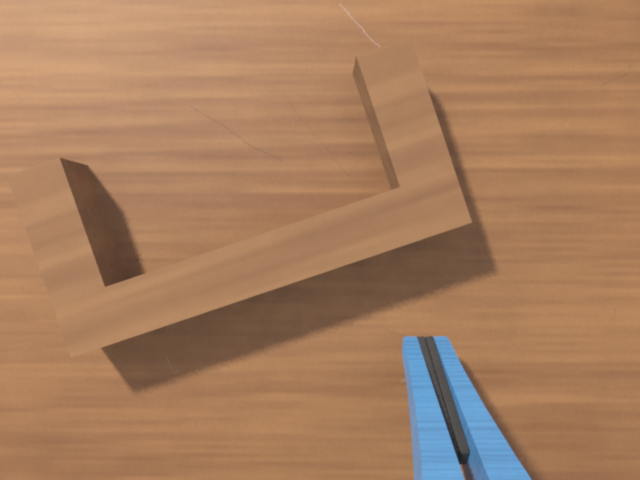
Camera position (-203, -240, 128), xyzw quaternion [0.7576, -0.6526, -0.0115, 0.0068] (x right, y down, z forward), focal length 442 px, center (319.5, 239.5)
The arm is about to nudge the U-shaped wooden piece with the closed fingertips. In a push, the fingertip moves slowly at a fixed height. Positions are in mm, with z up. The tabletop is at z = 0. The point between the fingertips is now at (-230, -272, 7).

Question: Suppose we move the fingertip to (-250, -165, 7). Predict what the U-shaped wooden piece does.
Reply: It slides along with almost no turn.
